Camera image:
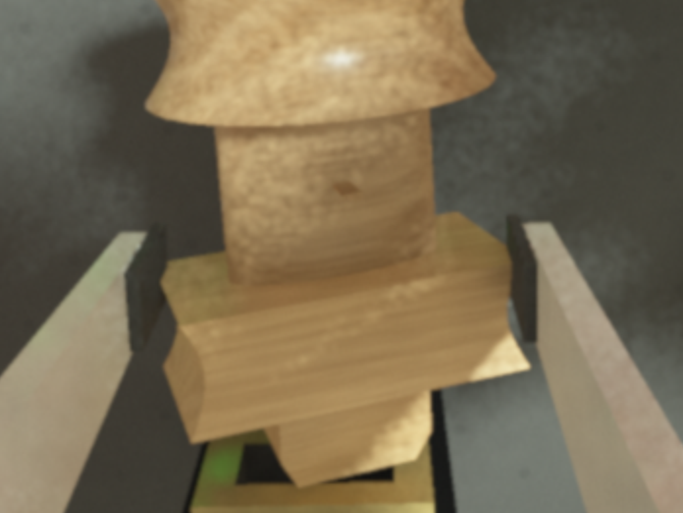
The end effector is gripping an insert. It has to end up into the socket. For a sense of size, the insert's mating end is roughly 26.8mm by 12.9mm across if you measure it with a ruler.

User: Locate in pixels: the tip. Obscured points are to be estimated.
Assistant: (348, 458)
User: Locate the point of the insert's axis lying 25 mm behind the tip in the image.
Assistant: (339, 326)
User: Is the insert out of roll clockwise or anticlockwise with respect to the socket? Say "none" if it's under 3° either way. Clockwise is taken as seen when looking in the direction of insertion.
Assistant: Anticlockwise
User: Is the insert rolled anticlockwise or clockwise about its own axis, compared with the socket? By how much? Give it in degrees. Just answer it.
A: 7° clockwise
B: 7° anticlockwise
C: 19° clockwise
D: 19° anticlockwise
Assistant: D
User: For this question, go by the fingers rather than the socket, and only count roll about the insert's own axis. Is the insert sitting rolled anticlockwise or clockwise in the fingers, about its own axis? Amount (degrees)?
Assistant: 19° anticlockwise
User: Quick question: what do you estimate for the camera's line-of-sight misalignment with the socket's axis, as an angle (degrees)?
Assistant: 59
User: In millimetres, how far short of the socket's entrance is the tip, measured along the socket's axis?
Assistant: 0.5 mm
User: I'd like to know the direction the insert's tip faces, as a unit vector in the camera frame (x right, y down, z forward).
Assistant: [0.06, 0.98, 0.19]
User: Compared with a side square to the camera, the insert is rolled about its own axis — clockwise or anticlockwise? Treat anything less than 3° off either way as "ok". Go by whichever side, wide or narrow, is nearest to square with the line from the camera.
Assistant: Anticlockwise
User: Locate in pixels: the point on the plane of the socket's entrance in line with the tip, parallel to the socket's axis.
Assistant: (349, 461)
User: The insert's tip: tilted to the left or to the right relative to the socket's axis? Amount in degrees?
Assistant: 2° right
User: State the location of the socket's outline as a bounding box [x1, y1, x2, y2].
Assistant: [234, 440, 394, 485]
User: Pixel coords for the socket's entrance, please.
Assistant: (316, 462)
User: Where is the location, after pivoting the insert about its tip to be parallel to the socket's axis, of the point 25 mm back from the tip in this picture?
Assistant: (344, 326)
